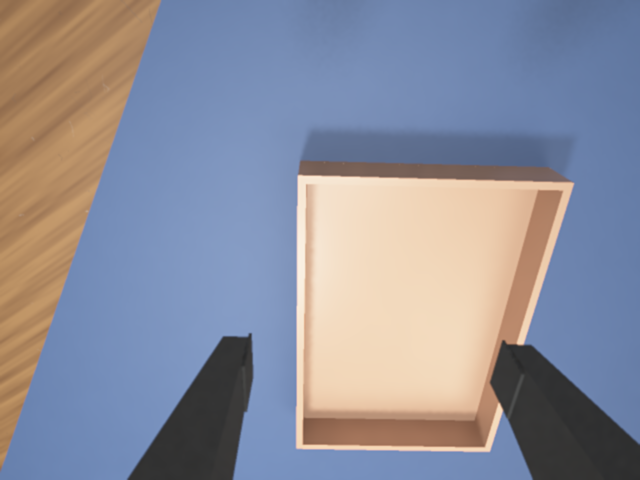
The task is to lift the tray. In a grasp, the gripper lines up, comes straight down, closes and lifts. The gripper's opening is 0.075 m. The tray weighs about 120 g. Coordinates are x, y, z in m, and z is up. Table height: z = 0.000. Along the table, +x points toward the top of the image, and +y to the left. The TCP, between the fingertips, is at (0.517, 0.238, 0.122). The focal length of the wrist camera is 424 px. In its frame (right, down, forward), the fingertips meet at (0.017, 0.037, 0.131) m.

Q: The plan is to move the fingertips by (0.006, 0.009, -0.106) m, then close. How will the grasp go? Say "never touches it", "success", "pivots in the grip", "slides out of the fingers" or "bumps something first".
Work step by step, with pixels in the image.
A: Open fingertips: (262, 205) and (404, 210)
Their height above the table: 0.016 m
Way in: clear.
The fingers overlap it by 0.010 m from their tips.
Width at the pads: 0.004 m
Once gripped, the pads press on it head-on.
Weight: about 120 g
Center of mass: (405, 319), 0.102 m horizontally from the middle of where it's gripped
The pads can hold that.
Answer: success

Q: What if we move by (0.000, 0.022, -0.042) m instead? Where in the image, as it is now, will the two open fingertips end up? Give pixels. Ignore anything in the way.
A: (212, 280) and (401, 286)

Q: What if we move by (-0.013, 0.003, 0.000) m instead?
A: (247, 386) and (479, 392)

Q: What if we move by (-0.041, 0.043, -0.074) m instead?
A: (193, 316) and (341, 320)

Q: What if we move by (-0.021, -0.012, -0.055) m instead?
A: (299, 306) and (467, 311)
